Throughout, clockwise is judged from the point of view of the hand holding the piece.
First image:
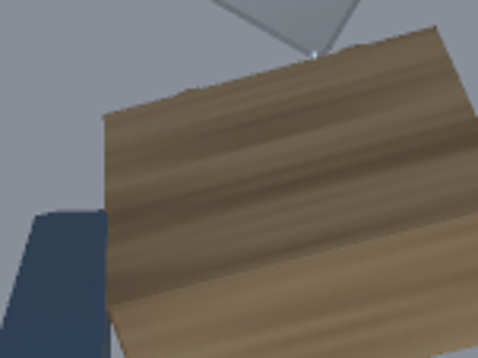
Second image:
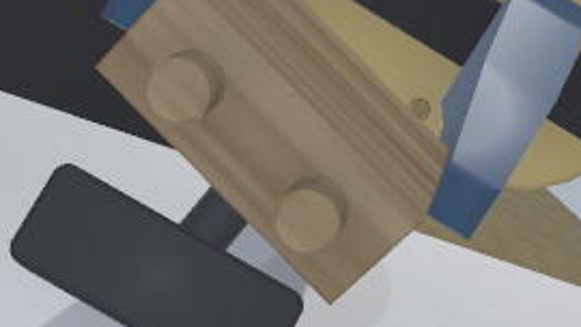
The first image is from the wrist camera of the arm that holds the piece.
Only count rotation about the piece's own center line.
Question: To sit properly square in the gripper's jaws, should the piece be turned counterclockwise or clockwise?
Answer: Clockwise
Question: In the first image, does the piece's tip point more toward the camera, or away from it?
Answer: Away
